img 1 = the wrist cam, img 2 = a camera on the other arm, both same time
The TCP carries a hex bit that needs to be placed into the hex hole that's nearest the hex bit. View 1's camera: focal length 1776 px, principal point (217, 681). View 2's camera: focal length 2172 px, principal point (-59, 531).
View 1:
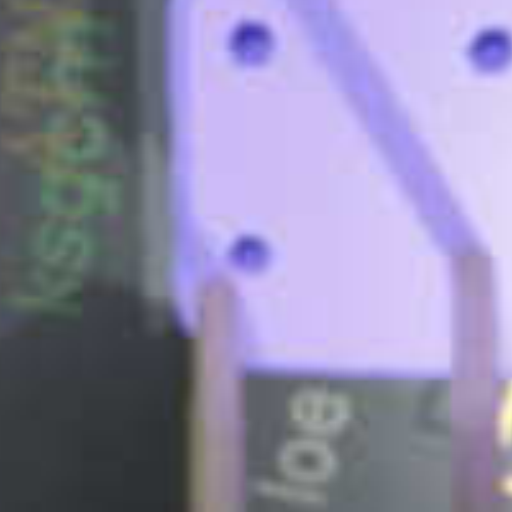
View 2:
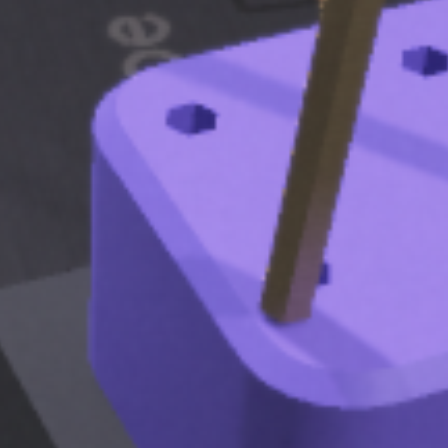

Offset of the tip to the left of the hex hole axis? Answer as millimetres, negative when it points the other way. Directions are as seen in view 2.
1.2
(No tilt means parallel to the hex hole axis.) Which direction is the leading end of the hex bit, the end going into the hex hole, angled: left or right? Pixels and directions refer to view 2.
left
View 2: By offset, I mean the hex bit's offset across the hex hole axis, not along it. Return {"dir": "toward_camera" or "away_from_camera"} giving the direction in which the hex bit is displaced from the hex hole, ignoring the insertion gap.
{"dir": "toward_camera"}
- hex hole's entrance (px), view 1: (250, 255)
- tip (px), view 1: (217, 288)
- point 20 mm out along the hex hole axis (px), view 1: (235, 351)
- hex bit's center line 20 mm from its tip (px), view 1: (217, 391)
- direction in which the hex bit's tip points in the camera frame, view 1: [0.00, -0.68, 0.73]
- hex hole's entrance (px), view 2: (302, 271)
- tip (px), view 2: (284, 307)
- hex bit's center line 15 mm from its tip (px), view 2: (318, 158)
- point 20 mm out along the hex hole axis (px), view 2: (324, 68)
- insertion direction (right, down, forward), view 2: [0.04, 0.69, 0.72]
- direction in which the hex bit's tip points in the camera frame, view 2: [-0.06, 0.69, 0.73]
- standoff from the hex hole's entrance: 0.3 mm
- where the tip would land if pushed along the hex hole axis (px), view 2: (284, 310)
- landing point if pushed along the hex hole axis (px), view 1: (217, 287)
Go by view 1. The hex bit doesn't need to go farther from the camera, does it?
No, it doesn't.
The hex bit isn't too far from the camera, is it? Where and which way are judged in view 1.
Yes, it is.
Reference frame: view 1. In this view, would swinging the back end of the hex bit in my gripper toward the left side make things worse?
No
